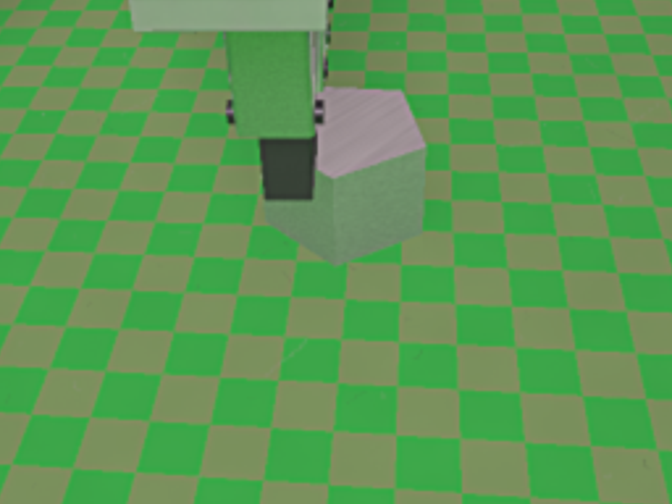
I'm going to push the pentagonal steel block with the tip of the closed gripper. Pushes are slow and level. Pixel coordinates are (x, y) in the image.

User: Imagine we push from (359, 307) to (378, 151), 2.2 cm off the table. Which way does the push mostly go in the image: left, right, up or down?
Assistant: up

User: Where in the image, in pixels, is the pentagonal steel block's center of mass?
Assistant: (345, 170)

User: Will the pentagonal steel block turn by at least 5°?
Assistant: Yes.
